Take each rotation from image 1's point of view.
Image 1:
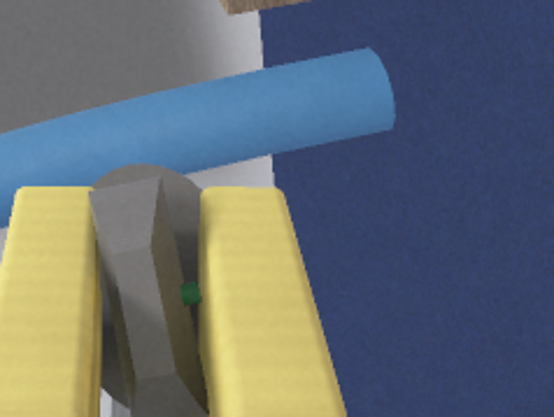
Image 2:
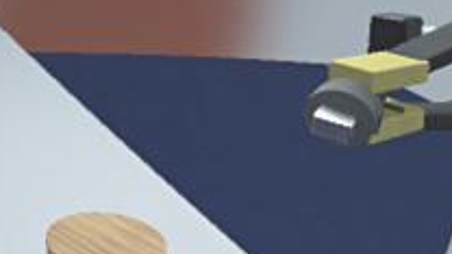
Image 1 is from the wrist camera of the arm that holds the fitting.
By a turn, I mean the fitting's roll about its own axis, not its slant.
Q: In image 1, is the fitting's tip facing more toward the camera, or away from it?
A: away
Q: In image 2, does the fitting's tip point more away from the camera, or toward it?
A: toward
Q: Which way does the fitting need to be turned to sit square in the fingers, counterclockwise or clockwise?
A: clockwise
